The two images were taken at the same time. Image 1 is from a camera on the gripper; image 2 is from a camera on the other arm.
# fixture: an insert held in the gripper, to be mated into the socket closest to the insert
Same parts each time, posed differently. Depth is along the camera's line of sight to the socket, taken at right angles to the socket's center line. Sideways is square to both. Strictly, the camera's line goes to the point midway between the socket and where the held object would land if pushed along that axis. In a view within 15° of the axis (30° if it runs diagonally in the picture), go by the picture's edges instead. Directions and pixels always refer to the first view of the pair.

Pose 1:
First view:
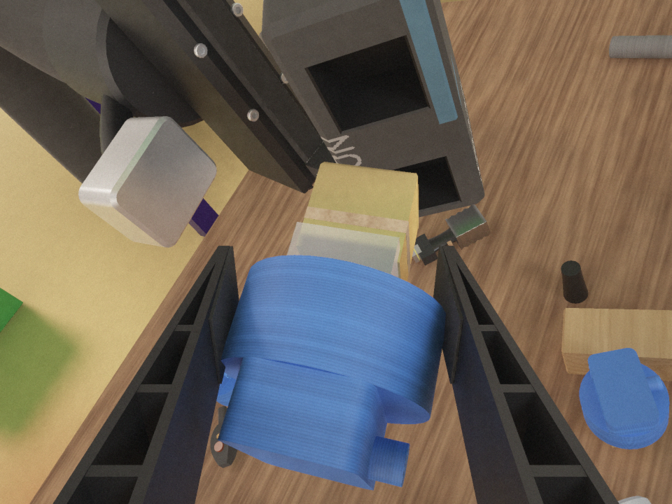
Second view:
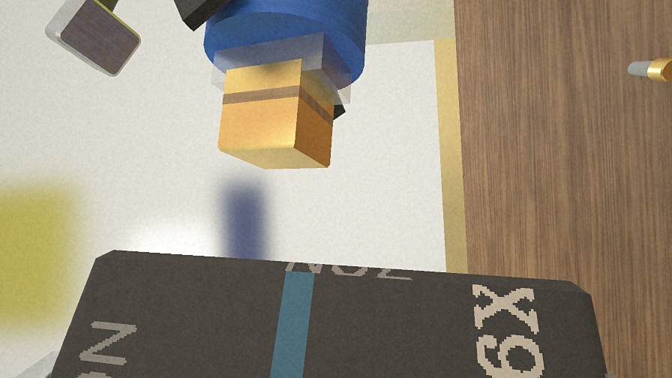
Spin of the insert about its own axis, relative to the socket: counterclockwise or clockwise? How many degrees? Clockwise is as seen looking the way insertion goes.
13° clockwise

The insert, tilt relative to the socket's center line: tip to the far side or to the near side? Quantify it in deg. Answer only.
5° to the near side

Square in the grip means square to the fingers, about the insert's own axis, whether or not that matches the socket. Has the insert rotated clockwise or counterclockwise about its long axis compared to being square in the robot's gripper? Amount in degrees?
8° counterclockwise

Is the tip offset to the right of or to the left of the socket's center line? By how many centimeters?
0.15 cm left
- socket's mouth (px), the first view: [370, 89]

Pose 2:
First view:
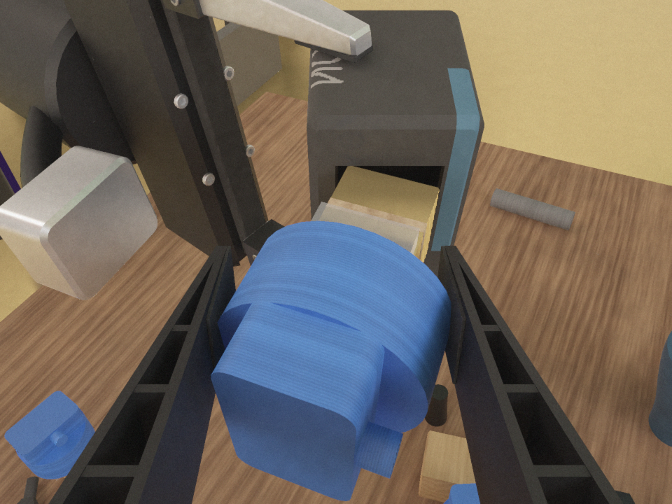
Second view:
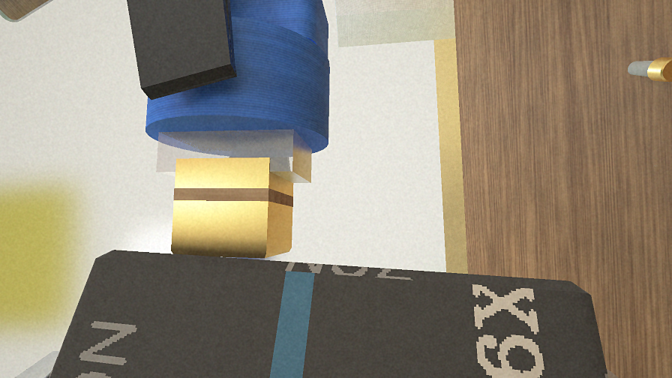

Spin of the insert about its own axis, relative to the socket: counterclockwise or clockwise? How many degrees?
0°

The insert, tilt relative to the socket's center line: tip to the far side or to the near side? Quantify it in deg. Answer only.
5° to the far side

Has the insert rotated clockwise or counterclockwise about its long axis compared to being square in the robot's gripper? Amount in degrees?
0°

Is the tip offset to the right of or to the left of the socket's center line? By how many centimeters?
0.09 cm right
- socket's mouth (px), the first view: [386, 203]

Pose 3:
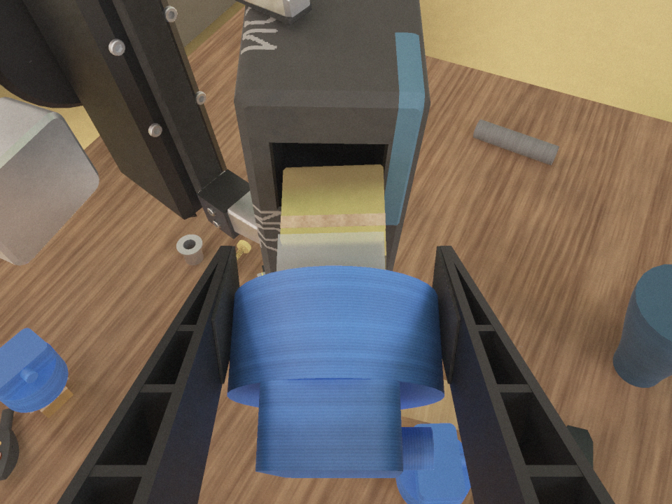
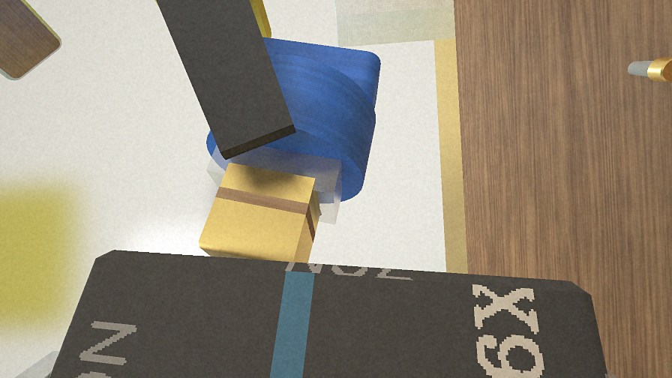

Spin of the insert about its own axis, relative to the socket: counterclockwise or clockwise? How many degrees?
5° counterclockwise

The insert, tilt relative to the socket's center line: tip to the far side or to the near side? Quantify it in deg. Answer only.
7° to the near side

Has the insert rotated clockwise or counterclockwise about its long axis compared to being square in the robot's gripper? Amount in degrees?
4° counterclockwise

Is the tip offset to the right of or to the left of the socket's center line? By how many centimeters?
0.20 cm right
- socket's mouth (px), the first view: [328, 179]

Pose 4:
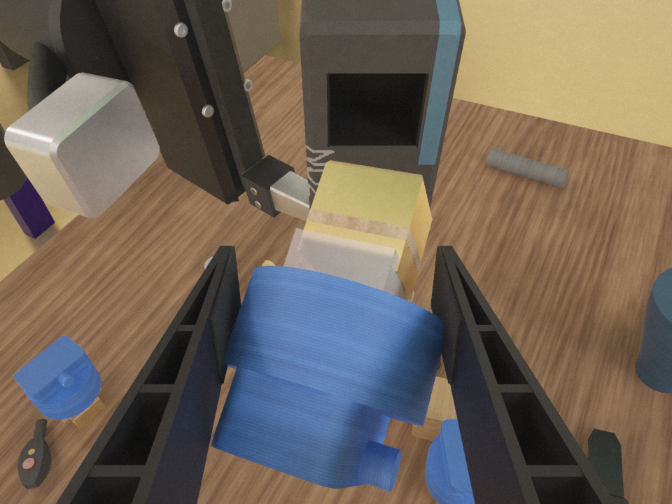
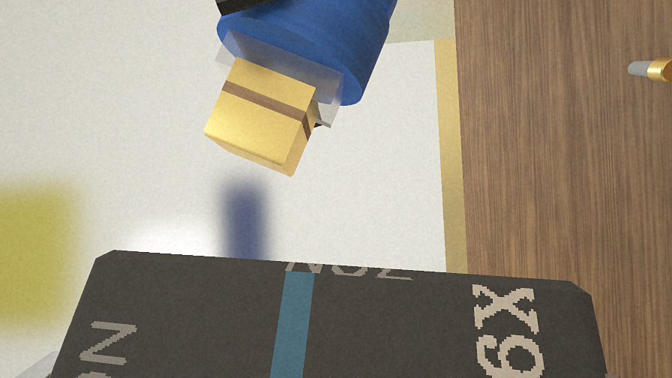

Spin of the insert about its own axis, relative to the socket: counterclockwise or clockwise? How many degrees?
12° counterclockwise

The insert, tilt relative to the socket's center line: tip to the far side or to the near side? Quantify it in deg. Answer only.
18° to the near side

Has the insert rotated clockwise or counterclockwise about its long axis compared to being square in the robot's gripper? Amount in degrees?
15° counterclockwise

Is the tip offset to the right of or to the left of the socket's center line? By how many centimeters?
0.08 cm right
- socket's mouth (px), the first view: [375, 113]

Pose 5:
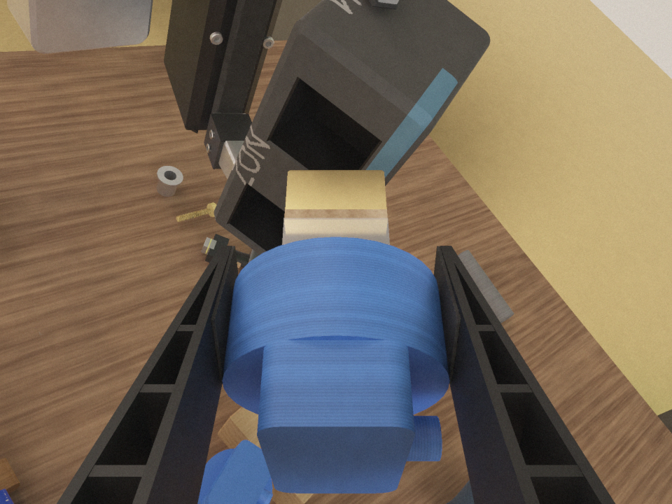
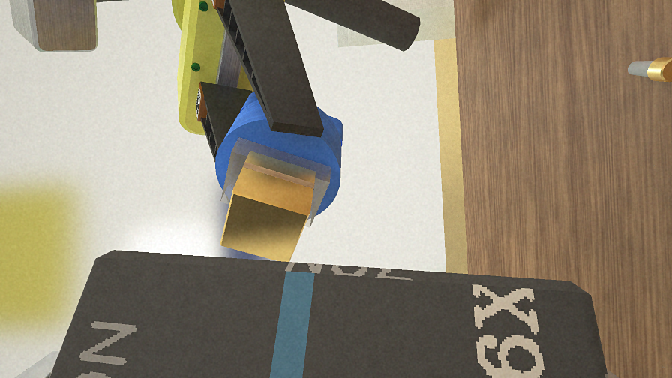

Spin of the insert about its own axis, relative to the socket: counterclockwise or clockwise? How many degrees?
24° counterclockwise

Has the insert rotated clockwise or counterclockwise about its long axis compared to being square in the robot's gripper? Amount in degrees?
0°

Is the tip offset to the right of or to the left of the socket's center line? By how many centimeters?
1.24 cm right
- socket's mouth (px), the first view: [320, 141]

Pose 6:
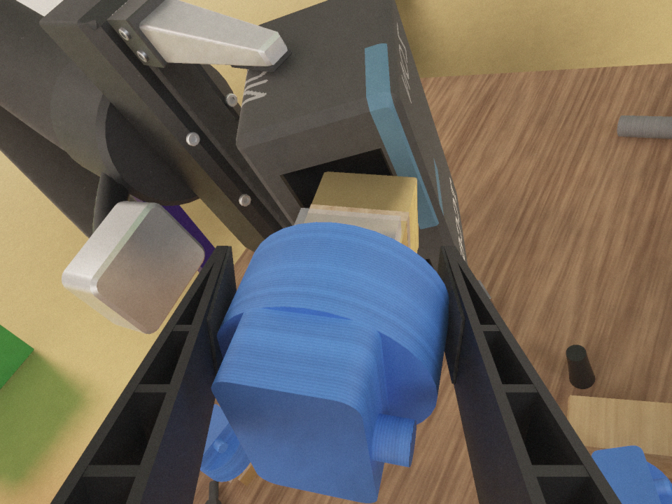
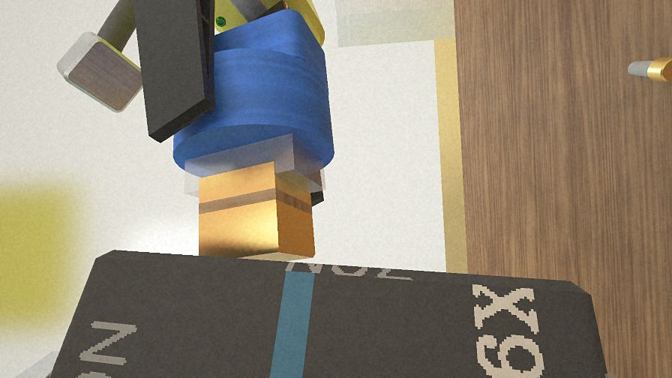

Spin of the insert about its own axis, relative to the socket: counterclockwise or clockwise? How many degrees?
13° clockwise

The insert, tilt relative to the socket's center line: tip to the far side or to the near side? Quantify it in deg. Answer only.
6° to the far side

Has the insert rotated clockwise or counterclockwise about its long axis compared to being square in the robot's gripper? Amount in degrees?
7° counterclockwise

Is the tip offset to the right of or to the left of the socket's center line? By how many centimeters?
0.66 cm right
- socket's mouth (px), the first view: [347, 196]
